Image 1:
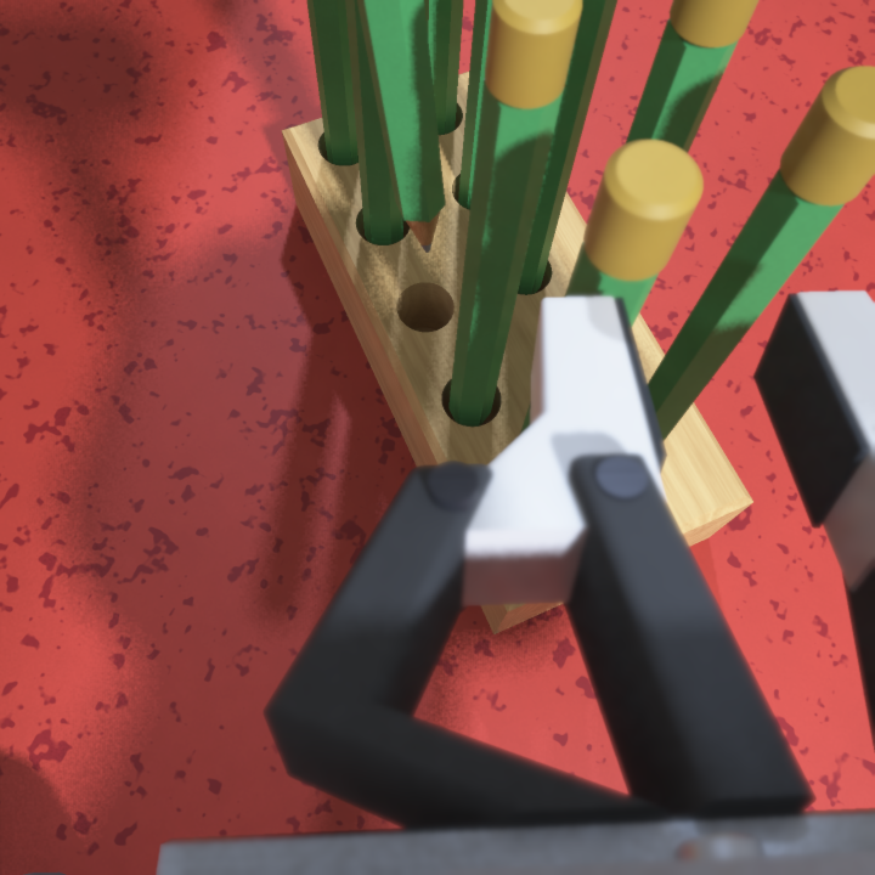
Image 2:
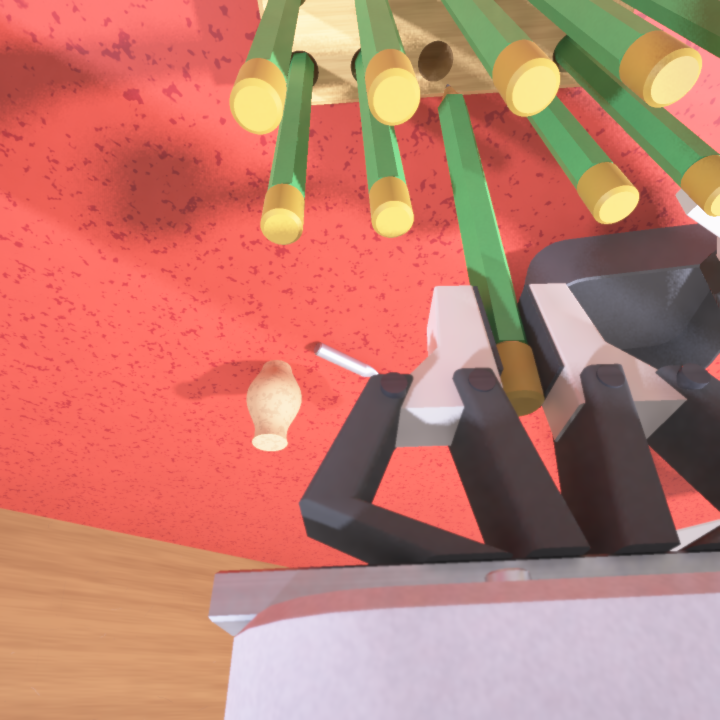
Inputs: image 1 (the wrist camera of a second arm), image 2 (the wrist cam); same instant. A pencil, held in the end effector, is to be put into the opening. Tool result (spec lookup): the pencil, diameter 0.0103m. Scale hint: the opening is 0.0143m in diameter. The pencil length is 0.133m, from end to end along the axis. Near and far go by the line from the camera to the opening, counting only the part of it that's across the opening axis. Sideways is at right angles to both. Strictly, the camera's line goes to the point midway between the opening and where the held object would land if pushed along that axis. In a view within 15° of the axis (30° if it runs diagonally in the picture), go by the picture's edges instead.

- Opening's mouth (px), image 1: x=425, y=307
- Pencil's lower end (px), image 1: x=427, y=250
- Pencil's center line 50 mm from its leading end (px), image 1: x=400, y=71
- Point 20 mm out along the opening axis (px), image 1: x=427, y=260
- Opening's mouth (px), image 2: x=435, y=61
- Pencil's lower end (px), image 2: x=447, y=85
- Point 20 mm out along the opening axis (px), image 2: x=443, y=79
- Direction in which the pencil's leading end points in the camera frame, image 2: [0.01, -0.83, 0.56]
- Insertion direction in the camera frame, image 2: [-0.04, -0.77, 0.64]
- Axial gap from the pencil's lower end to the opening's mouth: 0.025 m
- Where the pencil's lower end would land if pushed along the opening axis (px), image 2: x=437, y=62
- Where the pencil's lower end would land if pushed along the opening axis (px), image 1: x=425, y=309
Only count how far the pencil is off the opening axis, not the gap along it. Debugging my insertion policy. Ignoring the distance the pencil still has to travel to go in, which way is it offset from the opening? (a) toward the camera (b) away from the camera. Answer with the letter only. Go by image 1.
a
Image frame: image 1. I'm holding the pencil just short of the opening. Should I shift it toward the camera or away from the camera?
I should shift it away from the camera.
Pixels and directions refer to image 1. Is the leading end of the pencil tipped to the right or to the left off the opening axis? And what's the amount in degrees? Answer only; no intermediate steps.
Right, 6 degrees
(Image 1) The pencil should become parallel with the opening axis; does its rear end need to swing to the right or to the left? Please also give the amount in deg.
Right, 6 degrees
